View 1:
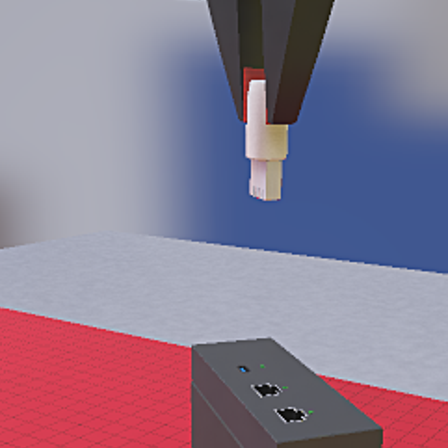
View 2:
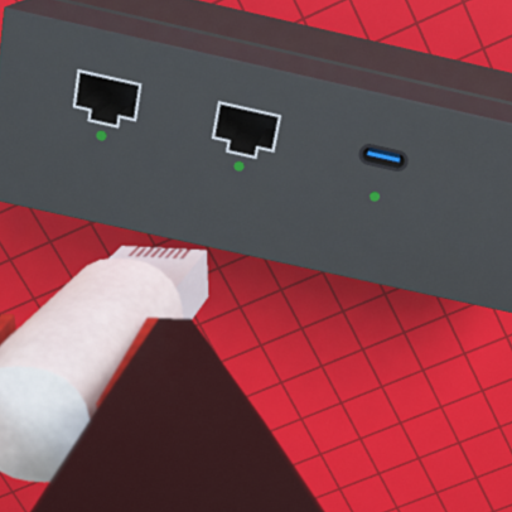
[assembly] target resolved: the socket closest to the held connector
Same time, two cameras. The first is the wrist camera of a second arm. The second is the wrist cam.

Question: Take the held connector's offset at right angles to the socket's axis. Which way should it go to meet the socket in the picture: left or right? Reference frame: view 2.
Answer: Left
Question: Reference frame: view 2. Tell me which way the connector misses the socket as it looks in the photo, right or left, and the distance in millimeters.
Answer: Right, 1.3 millimeters
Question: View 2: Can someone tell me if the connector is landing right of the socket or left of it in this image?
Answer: It's landing right of it.
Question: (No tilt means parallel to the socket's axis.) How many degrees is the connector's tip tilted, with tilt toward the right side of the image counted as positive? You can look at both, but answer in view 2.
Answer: 5°
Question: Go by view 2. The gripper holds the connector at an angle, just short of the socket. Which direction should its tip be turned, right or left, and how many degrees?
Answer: Left, 5 degrees
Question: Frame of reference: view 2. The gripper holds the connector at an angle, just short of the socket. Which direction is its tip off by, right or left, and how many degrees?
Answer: Right, 5 degrees
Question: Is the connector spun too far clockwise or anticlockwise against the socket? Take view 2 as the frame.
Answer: anticlockwise
